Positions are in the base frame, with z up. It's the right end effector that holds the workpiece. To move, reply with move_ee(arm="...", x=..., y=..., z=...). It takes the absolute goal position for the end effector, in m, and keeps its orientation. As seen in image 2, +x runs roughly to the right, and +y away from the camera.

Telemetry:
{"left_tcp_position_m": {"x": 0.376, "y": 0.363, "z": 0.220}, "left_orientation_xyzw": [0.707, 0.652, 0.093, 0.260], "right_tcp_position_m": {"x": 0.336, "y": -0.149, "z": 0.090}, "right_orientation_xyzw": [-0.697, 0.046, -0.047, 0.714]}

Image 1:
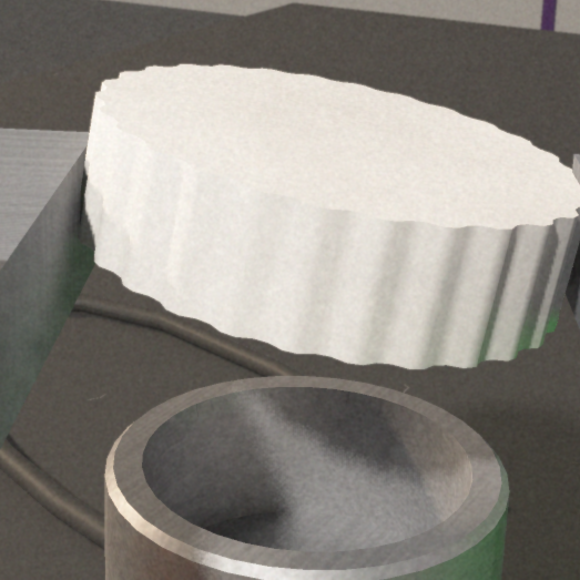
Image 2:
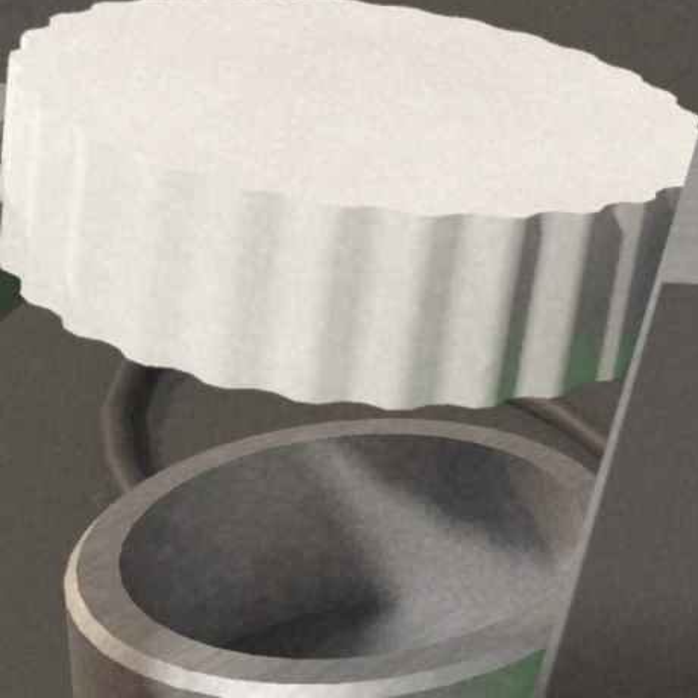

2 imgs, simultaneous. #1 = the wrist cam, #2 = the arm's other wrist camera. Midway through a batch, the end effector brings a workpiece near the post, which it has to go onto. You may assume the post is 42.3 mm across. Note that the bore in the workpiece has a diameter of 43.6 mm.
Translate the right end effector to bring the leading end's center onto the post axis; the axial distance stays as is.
move_ee(arm="right", x=0.336, y=-0.150, z=0.090)

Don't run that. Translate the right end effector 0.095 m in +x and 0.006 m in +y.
move_ee(arm="right", x=0.431, y=-0.143, z=0.090)
